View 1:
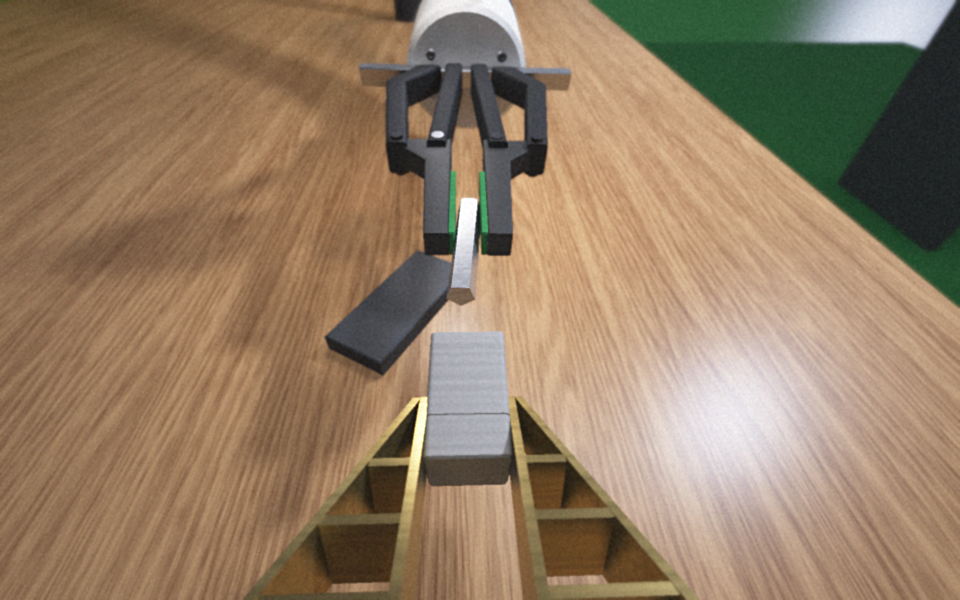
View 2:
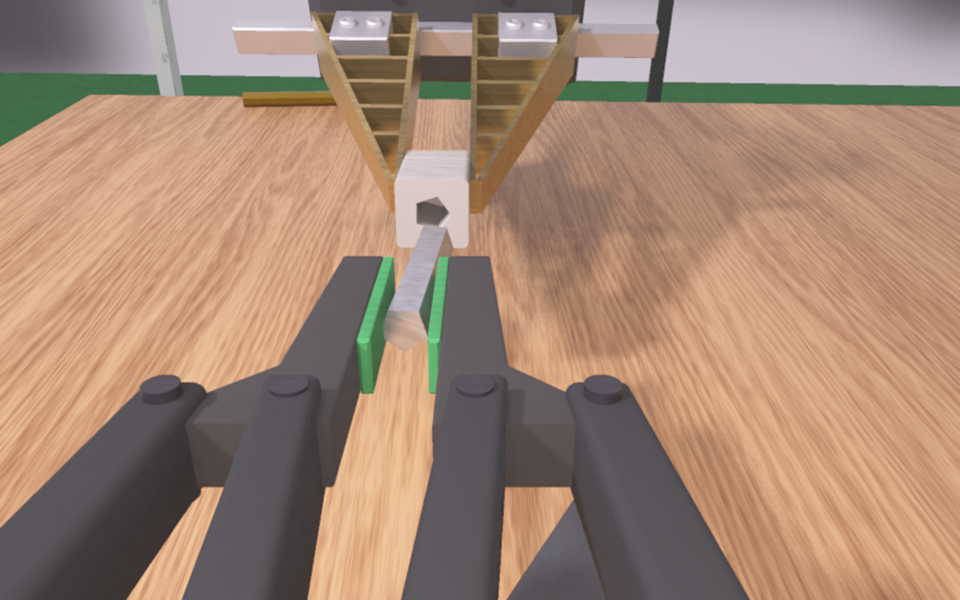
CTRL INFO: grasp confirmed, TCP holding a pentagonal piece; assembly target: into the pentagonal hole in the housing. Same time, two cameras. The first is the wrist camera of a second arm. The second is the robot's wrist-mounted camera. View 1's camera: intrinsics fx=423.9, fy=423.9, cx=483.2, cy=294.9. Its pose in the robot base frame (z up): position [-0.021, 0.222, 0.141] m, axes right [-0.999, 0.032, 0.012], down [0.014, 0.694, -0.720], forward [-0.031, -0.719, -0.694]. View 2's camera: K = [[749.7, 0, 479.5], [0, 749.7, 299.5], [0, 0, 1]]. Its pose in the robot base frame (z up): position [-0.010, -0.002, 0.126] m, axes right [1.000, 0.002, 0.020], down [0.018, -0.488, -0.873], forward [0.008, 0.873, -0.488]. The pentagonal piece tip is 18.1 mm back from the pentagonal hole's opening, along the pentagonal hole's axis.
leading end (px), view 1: [460, 296]
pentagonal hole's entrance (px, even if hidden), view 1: [467, 352]
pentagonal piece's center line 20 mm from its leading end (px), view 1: [465, 246]
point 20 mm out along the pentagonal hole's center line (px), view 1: [467, 290]
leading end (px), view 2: [435, 241]
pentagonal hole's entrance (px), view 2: [431, 214]
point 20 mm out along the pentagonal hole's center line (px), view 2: [426, 244]
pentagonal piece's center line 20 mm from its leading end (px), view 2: [421, 280]
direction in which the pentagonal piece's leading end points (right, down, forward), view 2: [0.07, -0.42, 0.90]
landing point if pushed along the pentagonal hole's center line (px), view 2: [439, 214]
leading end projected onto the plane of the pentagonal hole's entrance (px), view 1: [460, 352]

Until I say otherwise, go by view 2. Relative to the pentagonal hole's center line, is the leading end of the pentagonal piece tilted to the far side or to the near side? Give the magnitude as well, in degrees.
1° to the near side

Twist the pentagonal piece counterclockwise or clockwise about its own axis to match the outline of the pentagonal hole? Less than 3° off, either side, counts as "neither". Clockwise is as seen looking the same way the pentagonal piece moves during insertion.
counterclockwise

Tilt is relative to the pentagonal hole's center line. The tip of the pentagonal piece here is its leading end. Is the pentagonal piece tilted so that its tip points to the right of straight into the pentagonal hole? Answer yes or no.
yes

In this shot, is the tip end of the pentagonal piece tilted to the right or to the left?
It's tilted to the right.

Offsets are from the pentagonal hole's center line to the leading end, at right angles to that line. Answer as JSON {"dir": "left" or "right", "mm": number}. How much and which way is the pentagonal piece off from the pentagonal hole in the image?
{"dir": "right", "mm": 1.7}

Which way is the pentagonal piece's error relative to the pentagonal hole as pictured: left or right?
Right

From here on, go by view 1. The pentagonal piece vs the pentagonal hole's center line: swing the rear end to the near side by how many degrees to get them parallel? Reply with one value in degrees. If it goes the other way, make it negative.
1
